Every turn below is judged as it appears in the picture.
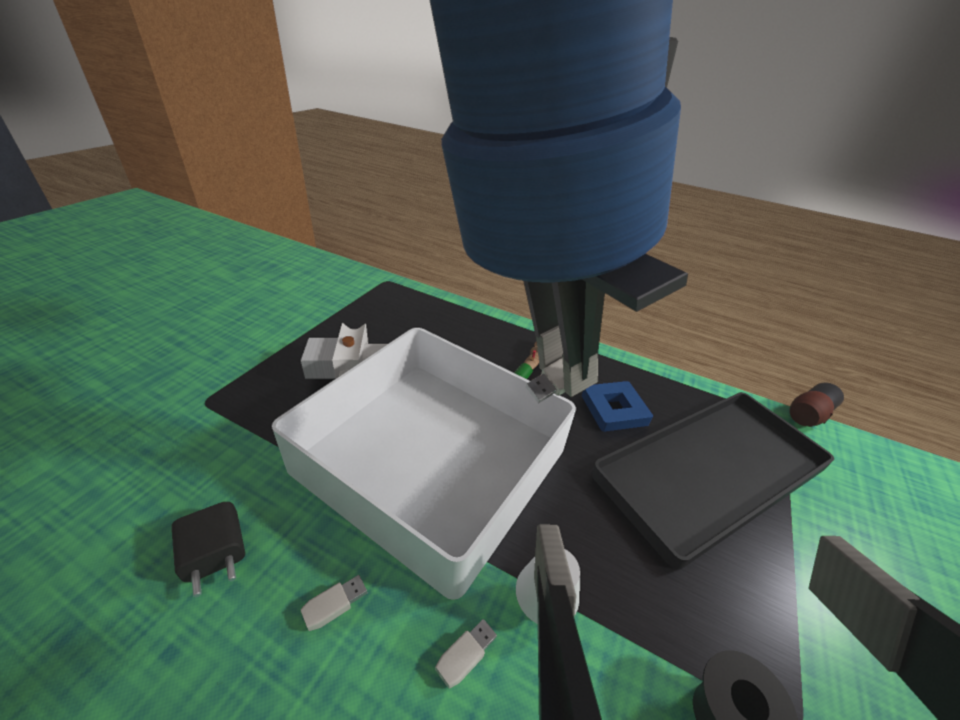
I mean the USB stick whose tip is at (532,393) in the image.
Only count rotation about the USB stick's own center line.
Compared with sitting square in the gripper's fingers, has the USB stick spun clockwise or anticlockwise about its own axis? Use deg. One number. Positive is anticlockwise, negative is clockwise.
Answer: -21
